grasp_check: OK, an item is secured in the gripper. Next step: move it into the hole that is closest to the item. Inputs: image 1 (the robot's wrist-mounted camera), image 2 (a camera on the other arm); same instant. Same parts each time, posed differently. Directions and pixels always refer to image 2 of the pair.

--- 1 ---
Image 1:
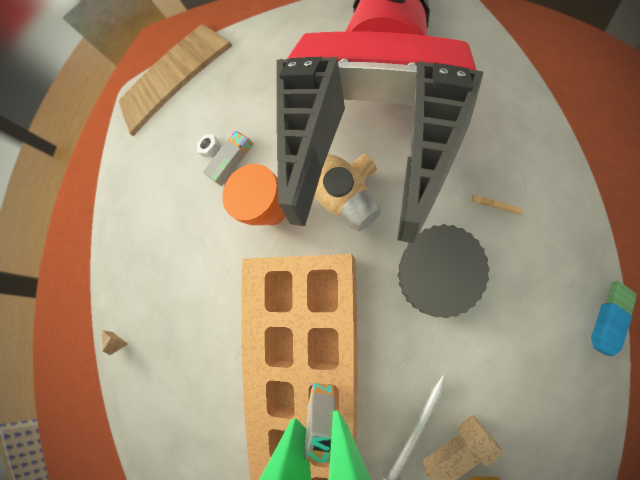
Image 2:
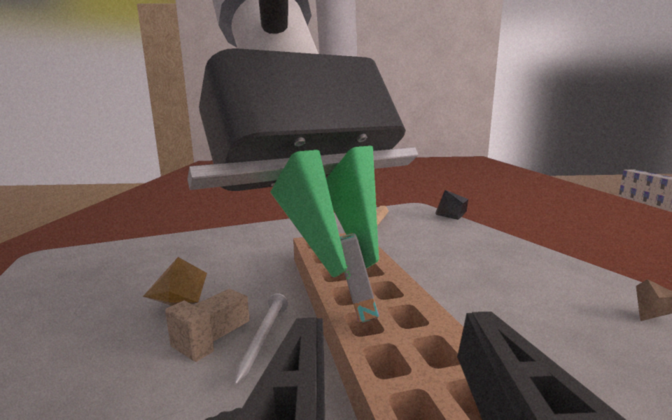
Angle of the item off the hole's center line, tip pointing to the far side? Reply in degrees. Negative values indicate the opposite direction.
-10
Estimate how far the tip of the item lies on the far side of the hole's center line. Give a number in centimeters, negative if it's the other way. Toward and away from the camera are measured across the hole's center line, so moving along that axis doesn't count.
-0.69

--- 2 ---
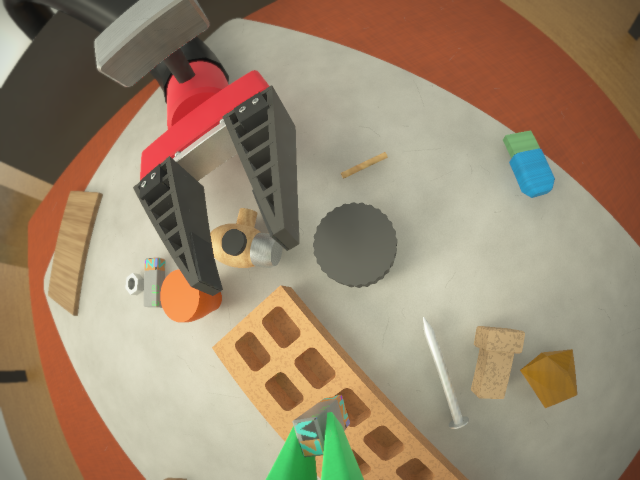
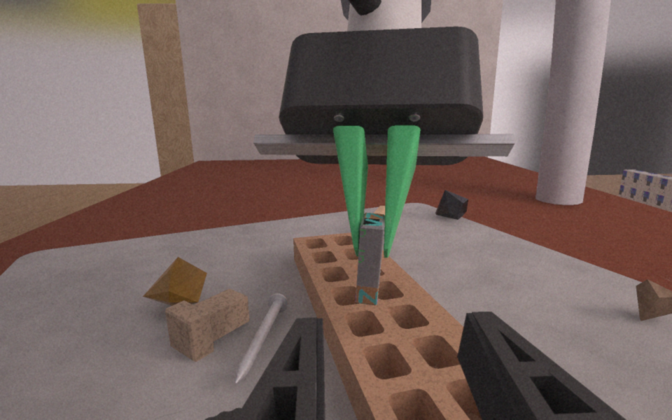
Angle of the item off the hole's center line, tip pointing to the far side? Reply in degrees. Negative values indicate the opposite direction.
+6
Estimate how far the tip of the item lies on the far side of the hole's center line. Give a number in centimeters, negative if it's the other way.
-0.65

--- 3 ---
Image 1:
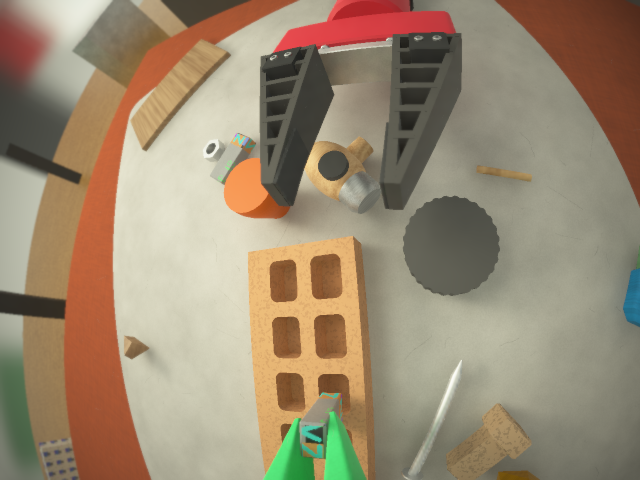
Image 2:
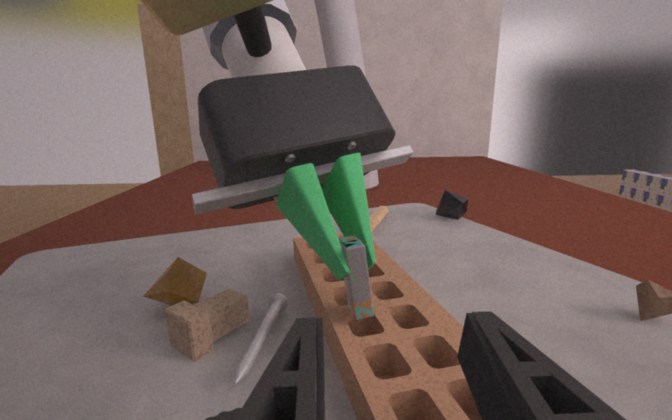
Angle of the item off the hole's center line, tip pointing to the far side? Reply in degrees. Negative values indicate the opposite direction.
+2
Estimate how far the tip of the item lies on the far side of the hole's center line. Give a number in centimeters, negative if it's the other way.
+0.54
